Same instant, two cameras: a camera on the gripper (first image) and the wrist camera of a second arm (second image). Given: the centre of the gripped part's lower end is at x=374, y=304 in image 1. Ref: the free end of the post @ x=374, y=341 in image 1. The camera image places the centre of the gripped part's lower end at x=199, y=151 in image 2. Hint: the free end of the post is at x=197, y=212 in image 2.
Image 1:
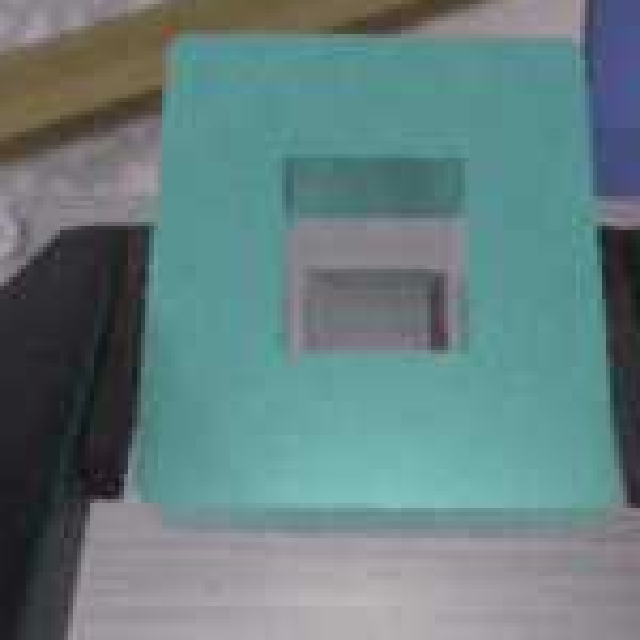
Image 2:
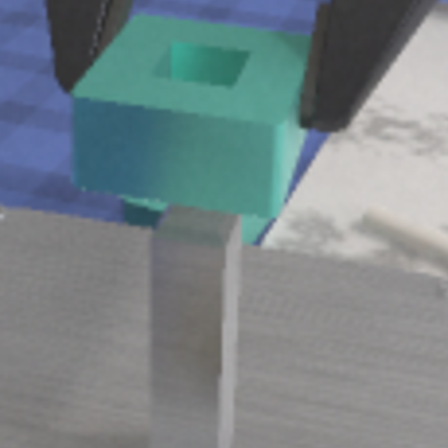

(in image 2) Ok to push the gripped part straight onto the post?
Yes. It's lined up and straight, so guide it straight on.
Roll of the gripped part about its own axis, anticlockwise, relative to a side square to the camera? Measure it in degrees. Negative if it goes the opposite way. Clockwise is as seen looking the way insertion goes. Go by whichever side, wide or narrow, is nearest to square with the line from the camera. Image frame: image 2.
-14
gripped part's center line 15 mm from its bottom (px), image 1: x=374, y=251
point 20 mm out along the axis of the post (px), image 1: x=375, y=279
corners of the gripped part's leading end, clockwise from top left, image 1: x=189, y=104, x=562, y=106, x=591, y=538, x=157, y=533
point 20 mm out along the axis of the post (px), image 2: x=200, y=101
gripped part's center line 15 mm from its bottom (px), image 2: x=201, y=64
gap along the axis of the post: 11.3 mm
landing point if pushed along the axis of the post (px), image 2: x=197, y=213
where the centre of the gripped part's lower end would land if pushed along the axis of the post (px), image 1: x=374, y=337
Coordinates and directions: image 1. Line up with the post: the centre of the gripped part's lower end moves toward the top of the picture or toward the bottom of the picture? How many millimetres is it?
down, 0.3 mm
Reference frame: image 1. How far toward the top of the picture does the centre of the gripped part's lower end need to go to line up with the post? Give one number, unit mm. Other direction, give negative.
-0.3
